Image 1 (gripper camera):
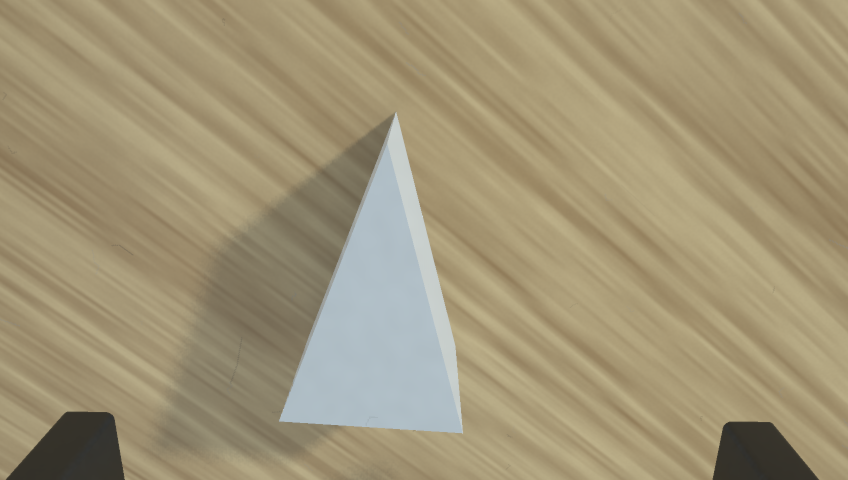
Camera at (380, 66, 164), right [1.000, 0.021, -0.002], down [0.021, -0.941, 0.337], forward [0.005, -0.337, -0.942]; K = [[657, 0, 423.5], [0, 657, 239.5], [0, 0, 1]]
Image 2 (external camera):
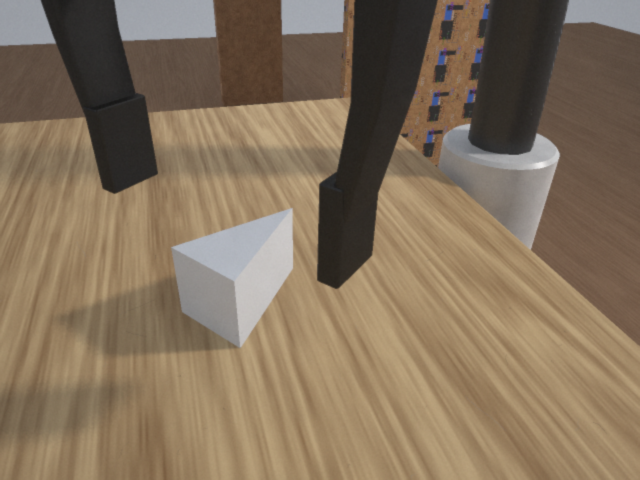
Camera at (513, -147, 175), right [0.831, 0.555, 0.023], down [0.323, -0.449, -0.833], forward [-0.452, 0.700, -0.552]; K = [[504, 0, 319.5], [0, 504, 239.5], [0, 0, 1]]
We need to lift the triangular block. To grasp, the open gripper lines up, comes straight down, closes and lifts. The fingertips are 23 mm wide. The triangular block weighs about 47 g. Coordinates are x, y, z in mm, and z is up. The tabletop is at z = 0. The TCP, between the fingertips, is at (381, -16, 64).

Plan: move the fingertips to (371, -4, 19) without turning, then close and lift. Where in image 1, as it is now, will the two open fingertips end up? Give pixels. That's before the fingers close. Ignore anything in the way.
(157, 305) and (605, 312)

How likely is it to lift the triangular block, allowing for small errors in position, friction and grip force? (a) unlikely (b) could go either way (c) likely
c

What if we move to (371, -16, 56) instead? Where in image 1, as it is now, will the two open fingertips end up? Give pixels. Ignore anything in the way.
(89, 444) and (644, 452)

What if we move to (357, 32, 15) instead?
(82, 153) and (555, 161)

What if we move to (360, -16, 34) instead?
(89, 381) and (566, 388)

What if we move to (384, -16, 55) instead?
(161, 440) and (709, 448)

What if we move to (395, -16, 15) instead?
(263, 343) and (688, 350)
